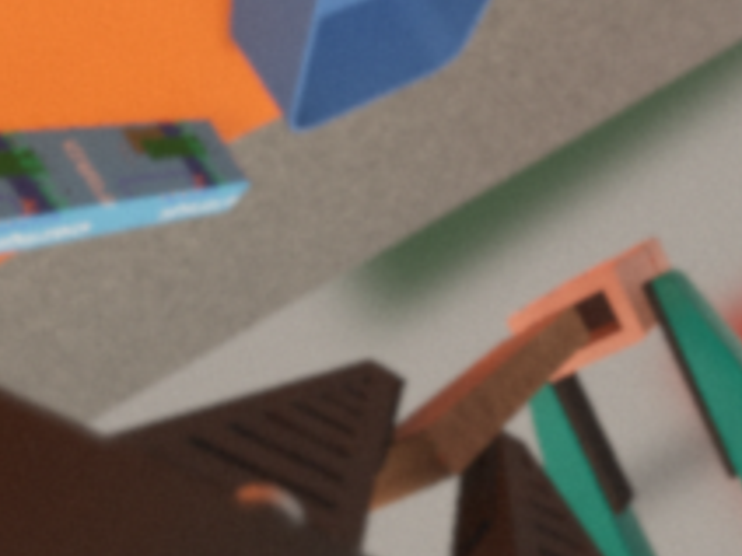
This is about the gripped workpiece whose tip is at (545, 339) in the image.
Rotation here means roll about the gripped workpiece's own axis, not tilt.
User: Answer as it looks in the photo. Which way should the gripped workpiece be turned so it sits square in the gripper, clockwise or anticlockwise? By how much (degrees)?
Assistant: Anticlockwise, 24 degrees

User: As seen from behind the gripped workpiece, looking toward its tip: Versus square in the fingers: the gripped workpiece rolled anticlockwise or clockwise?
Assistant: Clockwise
